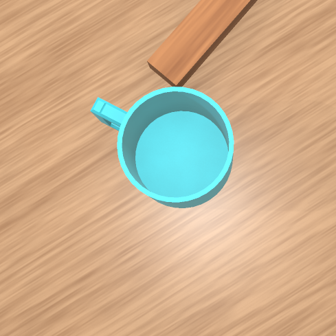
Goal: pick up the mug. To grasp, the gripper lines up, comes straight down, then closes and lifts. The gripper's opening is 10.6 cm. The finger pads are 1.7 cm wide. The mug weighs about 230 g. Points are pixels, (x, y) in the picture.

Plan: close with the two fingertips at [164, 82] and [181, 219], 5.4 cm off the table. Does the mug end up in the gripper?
Yes.
